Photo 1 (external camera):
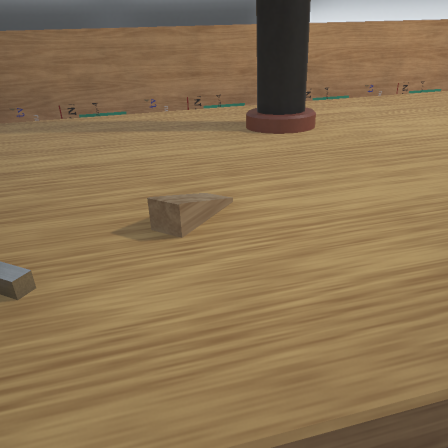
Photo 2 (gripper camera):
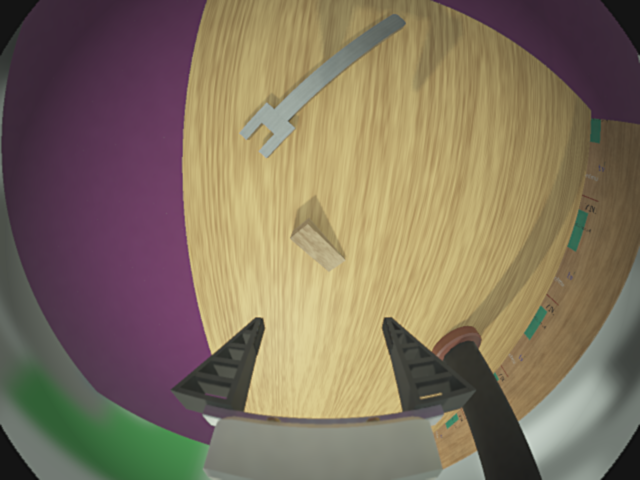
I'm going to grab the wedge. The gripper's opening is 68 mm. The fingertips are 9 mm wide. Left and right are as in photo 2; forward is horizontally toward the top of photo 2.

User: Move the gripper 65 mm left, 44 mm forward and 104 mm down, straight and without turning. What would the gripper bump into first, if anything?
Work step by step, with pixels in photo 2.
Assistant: Path of the gripper's tip: (323, 324) to (253, 204)
Height above the table: 127 mm to 23 mm
Nothing is in the way.
Answer: Nothing

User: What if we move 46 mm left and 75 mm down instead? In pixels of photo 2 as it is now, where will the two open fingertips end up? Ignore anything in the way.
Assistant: (233, 261) and (308, 262)

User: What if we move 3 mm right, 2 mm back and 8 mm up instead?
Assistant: (267, 335) and (390, 334)

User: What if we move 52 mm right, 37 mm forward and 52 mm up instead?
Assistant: (383, 353) and (532, 322)

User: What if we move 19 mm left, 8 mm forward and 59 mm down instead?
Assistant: (256, 262) and (343, 263)

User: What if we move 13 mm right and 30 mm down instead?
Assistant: (292, 293) and (390, 292)

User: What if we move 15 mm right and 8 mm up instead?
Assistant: (288, 333) and (410, 329)

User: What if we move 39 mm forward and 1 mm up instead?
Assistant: (254, 264) and (393, 264)

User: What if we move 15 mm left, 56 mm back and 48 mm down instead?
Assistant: (268, 331) and (345, 332)
